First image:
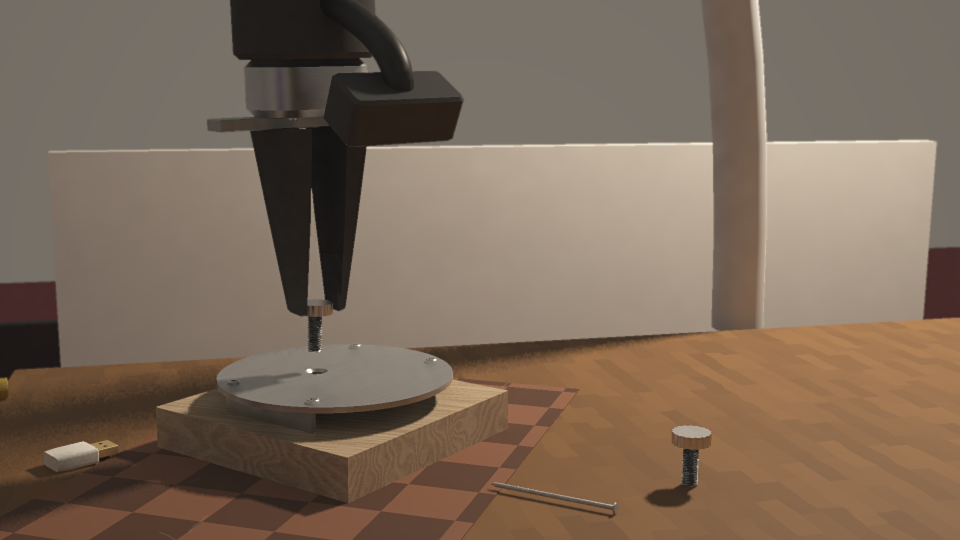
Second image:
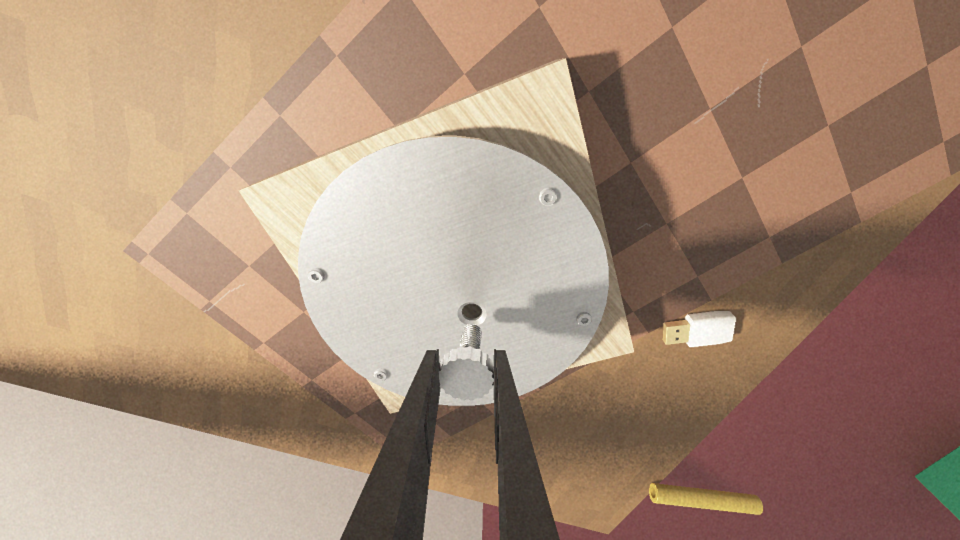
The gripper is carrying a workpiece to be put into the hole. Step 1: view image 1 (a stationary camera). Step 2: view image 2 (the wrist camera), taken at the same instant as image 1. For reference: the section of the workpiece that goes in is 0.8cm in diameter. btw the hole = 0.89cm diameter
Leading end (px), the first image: (314, 350)
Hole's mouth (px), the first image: (316, 371)
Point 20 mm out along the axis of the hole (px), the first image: (315, 335)
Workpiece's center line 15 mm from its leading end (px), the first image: (314, 323)
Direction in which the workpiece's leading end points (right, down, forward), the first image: [-0.03, 0.99, 0.16]
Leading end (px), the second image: (472, 331)
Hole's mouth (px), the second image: (471, 314)
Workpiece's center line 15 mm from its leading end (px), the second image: (468, 356)
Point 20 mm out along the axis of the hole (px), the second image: (469, 344)
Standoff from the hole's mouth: 12 mm
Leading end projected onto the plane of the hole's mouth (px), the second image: (473, 314)
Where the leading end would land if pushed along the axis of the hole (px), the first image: (315, 371)

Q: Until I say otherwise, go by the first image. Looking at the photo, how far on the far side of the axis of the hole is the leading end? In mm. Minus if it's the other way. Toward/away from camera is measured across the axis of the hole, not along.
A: 0

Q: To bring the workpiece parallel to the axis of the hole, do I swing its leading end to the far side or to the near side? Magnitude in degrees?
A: 1 degree to the far side

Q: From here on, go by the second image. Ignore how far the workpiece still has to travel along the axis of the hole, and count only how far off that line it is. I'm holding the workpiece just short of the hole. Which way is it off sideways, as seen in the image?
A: Right.

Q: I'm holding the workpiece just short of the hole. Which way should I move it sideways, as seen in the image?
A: Left.
